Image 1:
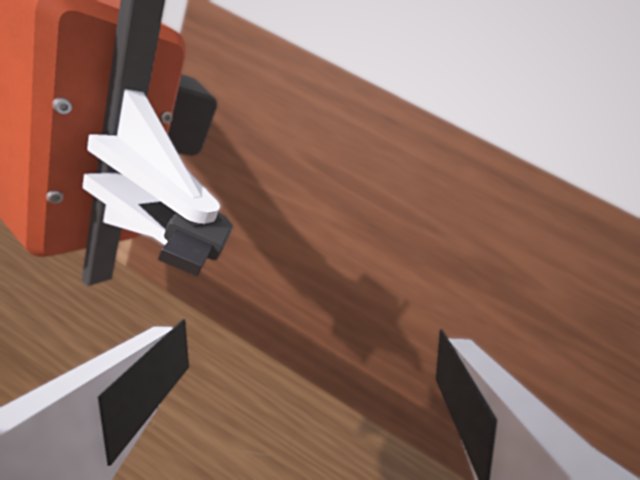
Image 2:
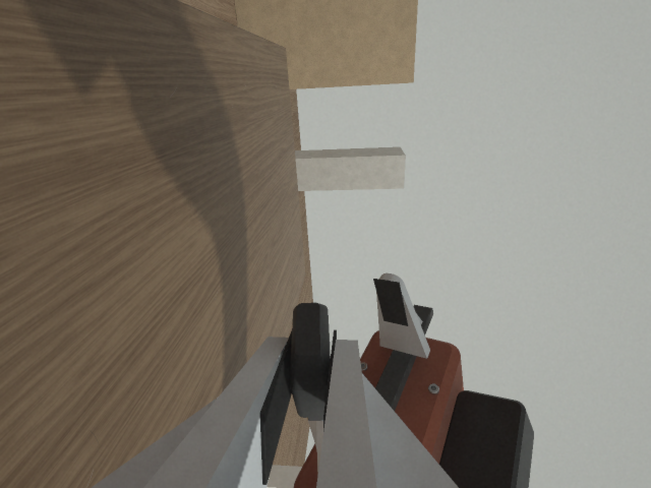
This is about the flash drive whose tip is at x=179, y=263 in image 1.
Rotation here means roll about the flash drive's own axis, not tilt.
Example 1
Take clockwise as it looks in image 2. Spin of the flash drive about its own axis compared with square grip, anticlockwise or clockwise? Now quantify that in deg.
anticlockwise, 5 deg
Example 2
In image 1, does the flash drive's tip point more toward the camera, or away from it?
toward
